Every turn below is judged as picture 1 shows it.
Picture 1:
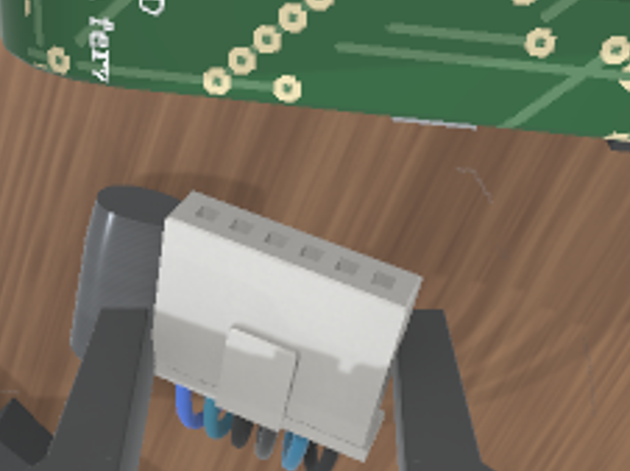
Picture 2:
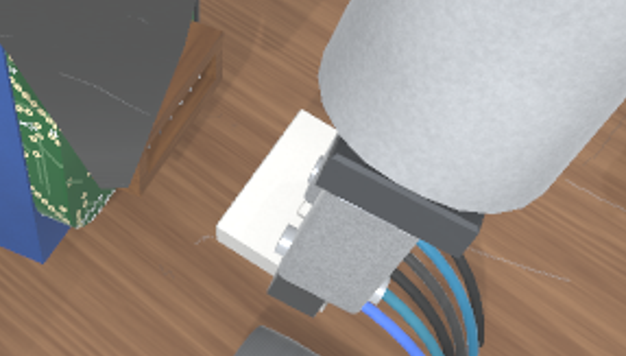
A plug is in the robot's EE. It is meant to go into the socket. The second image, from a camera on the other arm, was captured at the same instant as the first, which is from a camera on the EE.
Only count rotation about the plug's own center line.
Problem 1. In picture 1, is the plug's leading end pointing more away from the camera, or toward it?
Toward

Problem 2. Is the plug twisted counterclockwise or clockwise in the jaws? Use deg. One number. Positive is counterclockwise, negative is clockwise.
-20
